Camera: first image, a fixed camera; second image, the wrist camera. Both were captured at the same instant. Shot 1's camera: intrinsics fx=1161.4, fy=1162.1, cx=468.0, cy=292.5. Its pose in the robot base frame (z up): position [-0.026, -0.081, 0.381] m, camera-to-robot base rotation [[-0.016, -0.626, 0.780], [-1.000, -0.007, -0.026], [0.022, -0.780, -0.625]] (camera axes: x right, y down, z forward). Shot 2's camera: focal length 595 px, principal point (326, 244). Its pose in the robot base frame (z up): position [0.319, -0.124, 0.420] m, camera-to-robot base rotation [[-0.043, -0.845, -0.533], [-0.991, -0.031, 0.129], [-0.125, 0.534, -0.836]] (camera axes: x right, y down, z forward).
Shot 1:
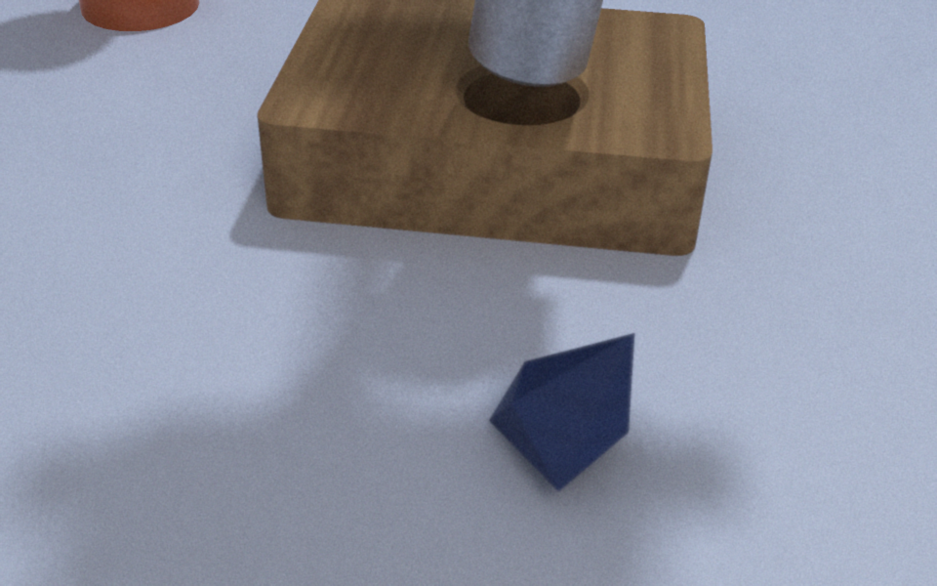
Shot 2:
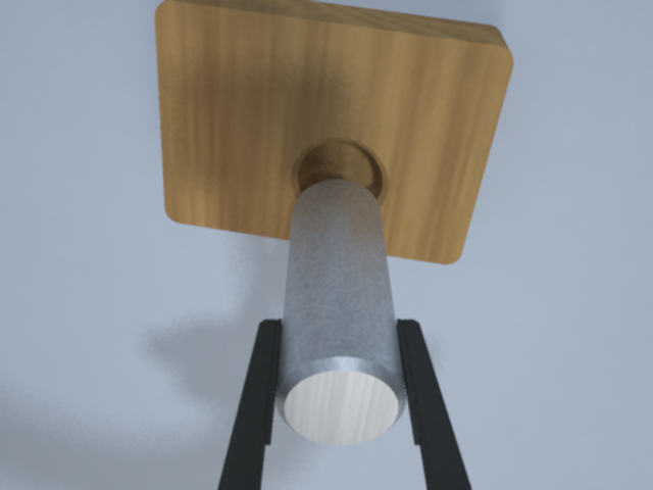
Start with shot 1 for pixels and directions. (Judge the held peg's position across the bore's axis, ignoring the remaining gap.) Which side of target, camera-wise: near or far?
Near.

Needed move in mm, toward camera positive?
-5.5 mm

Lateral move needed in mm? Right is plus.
-0.6 mm

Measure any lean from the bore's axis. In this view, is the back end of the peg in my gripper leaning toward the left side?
No

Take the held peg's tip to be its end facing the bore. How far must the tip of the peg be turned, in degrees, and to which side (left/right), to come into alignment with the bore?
7 degrees, right

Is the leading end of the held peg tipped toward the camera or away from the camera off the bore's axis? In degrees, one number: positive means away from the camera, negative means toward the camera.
3

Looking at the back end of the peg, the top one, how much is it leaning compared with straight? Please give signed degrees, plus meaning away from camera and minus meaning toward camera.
-3°
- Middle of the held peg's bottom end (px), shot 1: (526, 57)
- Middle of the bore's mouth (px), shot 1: (522, 91)
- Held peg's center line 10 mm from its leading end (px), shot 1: (534, 20)
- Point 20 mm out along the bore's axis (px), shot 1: (526, 16)
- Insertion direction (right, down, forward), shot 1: [-0.02, 0.78, 0.63]
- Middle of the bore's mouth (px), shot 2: (339, 183)
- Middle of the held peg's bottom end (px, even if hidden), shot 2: (336, 215)
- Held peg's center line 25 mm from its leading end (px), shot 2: (337, 261)
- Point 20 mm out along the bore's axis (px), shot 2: (332, 212)
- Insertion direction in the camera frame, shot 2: [0.13, -0.53, 0.84]
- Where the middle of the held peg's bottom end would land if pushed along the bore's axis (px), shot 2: (340, 197)
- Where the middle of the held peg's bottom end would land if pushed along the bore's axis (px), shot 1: (524, 102)

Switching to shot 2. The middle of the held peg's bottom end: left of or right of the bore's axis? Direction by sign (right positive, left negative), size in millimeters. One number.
1.4

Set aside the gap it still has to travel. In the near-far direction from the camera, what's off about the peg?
It's too far from the camera.

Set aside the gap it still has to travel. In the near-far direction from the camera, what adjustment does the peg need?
Move it nearer the camera.

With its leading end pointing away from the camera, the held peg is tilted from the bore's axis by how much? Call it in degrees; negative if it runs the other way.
-1
